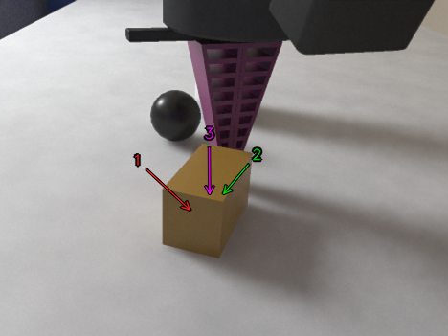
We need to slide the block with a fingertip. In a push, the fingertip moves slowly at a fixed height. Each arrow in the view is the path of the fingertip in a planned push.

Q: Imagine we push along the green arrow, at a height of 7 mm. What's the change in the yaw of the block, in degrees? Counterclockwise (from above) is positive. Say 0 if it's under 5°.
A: 0
